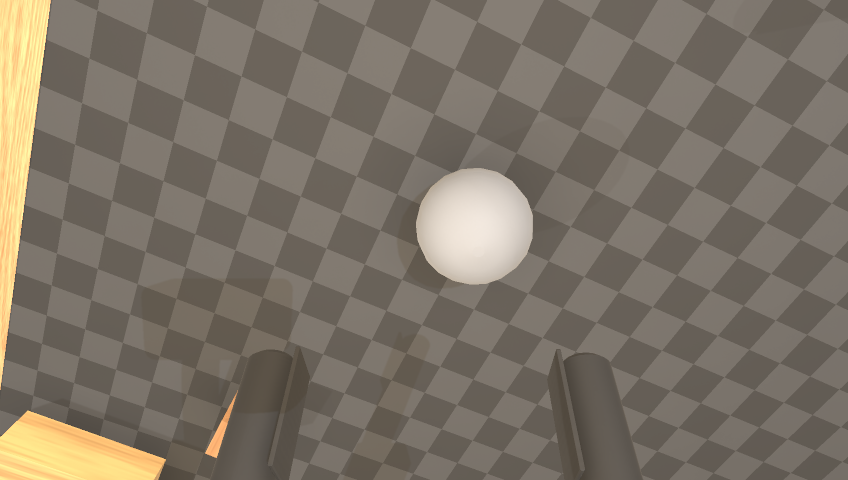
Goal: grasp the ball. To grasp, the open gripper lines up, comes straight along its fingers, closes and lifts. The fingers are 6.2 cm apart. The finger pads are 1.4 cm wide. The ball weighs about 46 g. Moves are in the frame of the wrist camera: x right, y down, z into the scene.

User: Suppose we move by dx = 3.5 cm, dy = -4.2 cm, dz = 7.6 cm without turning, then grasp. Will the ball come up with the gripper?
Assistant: No

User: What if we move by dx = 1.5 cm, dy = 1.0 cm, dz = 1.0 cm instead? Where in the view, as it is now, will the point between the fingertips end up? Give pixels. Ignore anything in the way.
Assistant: (483, 391)

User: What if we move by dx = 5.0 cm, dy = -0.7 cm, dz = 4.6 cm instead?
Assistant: (571, 309)

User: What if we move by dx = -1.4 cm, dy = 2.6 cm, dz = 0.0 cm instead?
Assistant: (373, 465)

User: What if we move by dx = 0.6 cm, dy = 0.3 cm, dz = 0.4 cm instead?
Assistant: (450, 372)
